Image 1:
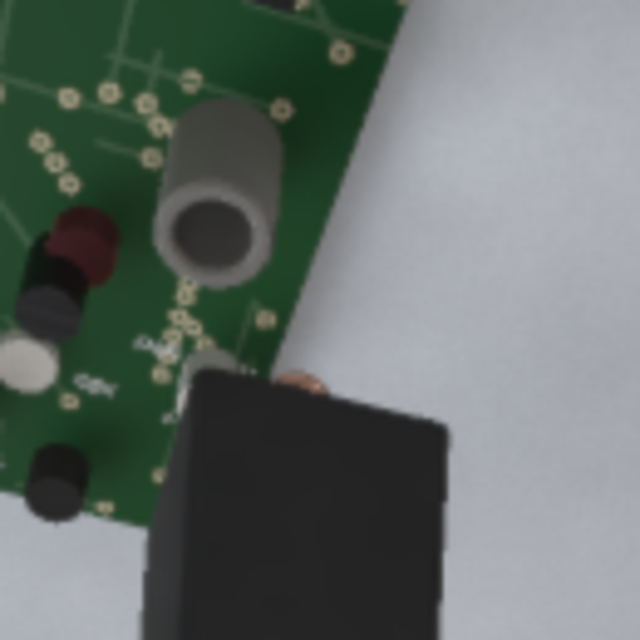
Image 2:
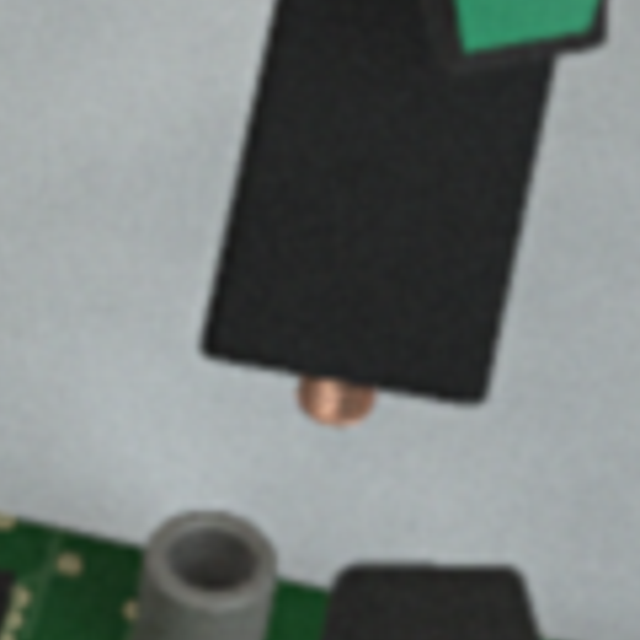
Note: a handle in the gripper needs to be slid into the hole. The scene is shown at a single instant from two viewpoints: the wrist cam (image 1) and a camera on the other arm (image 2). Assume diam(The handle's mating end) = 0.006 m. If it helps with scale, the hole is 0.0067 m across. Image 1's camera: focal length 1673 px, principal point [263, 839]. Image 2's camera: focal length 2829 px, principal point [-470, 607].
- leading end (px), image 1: [296, 398]
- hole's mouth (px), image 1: [214, 238]
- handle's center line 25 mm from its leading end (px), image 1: [285, 610]
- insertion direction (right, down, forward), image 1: [0.06, -0.80, 0.59]
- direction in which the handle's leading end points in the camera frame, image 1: [0.05, -0.80, 0.60]
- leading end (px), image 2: [334, 401]
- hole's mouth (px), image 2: [212, 555]
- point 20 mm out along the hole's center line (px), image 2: [246, 376]
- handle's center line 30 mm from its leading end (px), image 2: [400, 93]
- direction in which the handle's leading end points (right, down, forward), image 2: [0.06, 0.65, 0.76]
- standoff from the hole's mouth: 9.5 mm
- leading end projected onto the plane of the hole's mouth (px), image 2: [316, 483]
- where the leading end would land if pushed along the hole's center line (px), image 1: [302, 329]
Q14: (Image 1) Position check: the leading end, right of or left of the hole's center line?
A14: right
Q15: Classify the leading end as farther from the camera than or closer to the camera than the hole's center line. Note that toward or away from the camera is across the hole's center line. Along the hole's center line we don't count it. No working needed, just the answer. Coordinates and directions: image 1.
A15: farther
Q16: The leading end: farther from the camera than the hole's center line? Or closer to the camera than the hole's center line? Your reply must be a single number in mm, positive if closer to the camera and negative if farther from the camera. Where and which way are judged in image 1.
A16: -8.0
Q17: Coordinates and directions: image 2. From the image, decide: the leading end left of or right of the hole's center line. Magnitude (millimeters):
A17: right, 6.7 mm
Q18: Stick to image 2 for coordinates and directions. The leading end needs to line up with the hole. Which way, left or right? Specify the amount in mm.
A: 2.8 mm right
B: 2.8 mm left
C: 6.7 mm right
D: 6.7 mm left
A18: D
